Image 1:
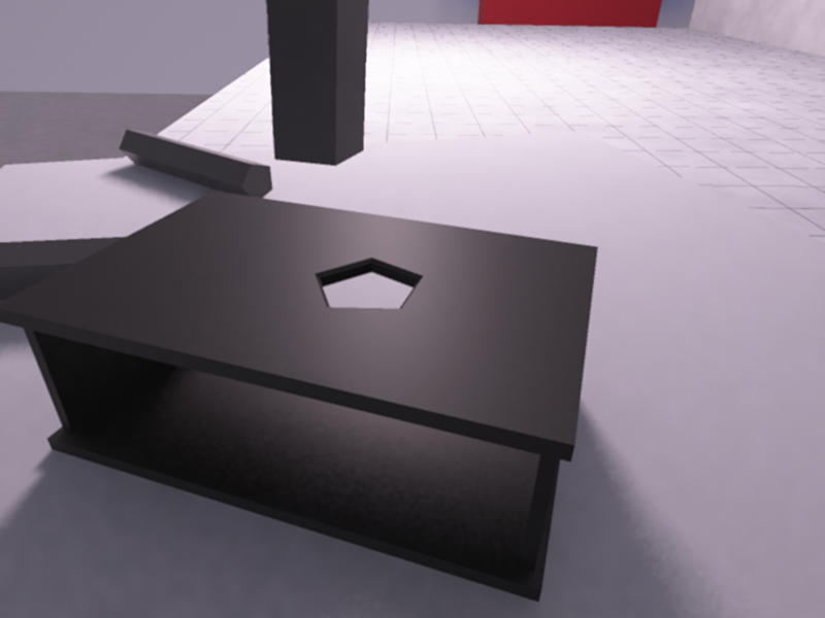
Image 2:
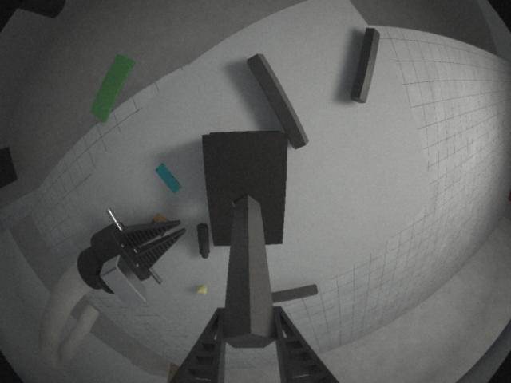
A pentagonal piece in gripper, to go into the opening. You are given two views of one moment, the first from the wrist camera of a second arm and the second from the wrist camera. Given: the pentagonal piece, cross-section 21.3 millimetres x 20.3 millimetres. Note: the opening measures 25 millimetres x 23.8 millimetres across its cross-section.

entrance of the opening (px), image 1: (367, 283)
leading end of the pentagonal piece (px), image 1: (314, 150)
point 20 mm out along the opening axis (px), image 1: (366, 205)
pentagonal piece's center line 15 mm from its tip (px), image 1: (314, 80)
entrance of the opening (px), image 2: (245, 205)
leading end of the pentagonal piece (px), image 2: (247, 206)
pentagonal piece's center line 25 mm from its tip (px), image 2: (247, 222)
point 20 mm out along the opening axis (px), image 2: (244, 214)
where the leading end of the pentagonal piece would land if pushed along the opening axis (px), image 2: (247, 193)
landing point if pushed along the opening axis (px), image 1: (323, 270)
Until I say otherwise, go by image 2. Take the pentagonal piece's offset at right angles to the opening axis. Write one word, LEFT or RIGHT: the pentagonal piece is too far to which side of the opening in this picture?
RIGHT
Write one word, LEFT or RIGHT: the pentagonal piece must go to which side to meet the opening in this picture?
LEFT
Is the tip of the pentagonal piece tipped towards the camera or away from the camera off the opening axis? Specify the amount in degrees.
4° towards
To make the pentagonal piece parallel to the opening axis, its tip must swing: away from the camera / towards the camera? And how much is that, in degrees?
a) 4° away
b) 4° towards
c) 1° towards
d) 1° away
a
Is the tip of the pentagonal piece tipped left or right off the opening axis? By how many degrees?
0°
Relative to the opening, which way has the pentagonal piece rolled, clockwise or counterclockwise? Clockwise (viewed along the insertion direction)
clockwise
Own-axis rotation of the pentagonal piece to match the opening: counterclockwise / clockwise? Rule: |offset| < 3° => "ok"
counterclockwise
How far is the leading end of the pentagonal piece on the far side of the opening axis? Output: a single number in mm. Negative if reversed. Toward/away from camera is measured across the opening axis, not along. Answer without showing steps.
-13.4
